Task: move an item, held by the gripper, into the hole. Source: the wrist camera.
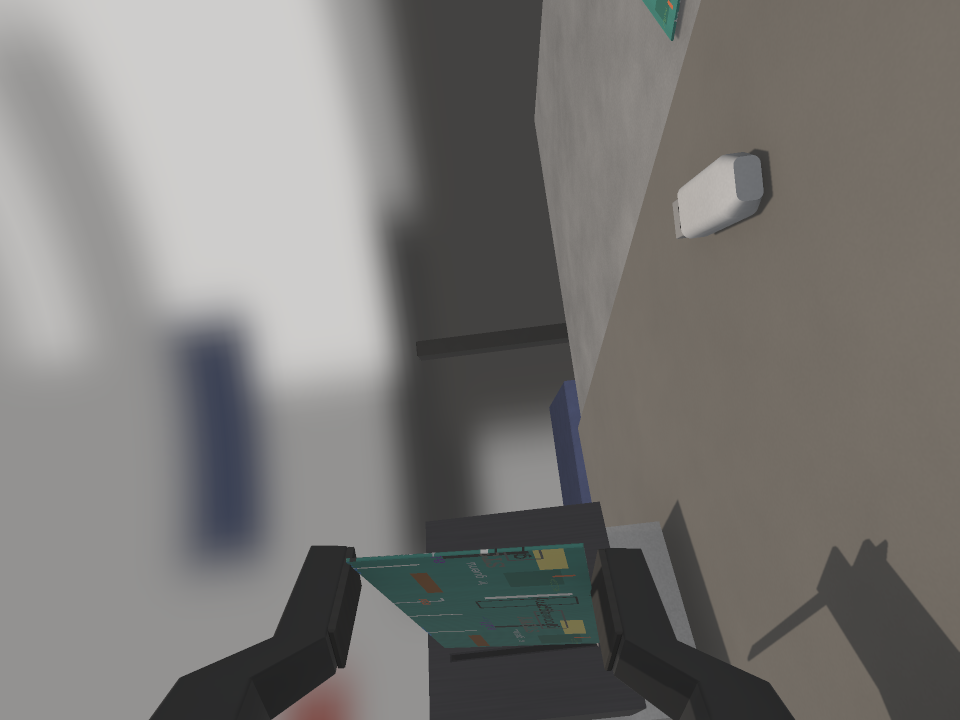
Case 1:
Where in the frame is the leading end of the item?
(521, 644)
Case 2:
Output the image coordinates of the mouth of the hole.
(523, 649)
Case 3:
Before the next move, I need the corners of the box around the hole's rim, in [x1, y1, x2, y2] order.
[452, 639, 595, 660]
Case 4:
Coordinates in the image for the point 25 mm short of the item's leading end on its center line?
(508, 625)
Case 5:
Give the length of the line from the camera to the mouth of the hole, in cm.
22.9 cm
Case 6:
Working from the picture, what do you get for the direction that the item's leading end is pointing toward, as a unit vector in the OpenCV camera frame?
[0.22, 0.63, 0.74]
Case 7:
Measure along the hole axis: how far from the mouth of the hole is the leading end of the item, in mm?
Hard to tell when looking along the axis: probably 11 to 35 mm. A look from the side would help.
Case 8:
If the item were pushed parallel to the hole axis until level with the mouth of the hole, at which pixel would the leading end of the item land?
(523, 654)
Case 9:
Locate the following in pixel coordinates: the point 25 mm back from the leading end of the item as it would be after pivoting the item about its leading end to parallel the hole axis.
(518, 630)
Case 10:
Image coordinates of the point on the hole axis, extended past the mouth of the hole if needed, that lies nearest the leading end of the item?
(521, 639)
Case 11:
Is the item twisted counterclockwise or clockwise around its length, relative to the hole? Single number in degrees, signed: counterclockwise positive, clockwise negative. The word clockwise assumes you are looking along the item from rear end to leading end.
-5.2
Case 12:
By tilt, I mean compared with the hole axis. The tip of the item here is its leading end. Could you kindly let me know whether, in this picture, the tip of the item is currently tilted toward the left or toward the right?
The tip is tilted toward the right.
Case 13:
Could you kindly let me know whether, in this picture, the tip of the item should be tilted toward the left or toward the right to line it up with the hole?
The tip should be tilted toward the left.
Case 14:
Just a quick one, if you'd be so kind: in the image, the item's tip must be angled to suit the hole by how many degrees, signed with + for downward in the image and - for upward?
-3.5°
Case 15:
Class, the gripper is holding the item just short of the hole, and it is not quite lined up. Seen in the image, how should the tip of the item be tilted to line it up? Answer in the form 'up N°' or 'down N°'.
up 3.5°
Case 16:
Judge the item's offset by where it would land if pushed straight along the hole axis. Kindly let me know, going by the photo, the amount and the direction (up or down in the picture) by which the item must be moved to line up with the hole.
Up, 2 mm
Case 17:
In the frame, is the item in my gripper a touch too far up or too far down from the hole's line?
down
